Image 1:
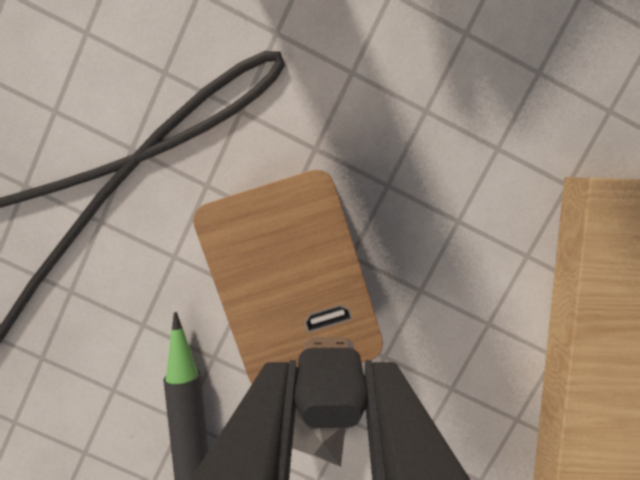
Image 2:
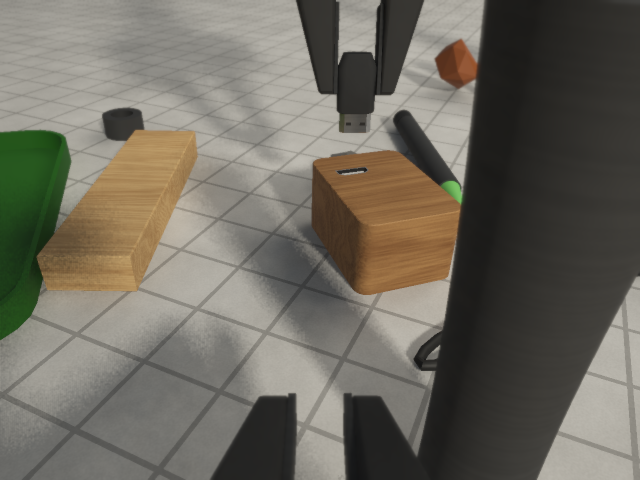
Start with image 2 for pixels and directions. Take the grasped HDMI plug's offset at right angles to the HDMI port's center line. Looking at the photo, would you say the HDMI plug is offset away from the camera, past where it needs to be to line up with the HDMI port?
Yes
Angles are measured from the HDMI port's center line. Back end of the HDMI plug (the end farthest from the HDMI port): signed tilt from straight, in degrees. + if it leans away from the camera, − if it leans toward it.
3.2°
